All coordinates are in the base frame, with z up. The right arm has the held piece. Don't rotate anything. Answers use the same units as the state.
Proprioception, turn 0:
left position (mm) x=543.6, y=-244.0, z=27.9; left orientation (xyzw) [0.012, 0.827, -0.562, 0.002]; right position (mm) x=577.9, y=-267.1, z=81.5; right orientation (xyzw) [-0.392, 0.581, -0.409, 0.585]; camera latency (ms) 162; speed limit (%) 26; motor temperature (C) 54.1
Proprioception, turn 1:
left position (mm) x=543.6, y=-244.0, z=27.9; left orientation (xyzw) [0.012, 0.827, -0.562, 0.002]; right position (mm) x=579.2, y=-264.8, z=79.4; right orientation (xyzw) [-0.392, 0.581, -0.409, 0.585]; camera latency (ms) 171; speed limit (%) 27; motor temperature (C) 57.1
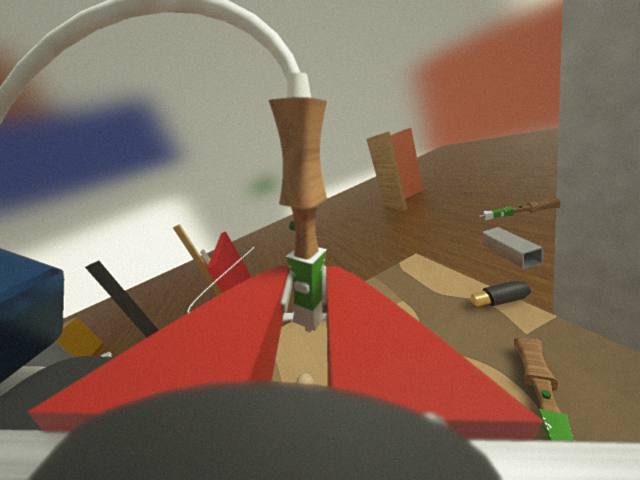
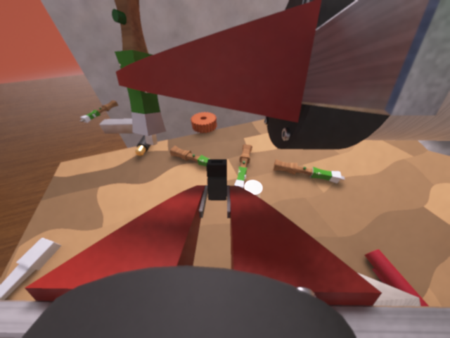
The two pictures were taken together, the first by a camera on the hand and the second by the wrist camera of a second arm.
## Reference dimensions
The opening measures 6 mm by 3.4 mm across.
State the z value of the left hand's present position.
27.9 mm
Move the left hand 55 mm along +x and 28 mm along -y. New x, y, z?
x=598.6, y=-272.0, z=27.9
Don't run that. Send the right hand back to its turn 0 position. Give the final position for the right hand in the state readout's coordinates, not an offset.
x=577.9, y=-267.1, z=81.5
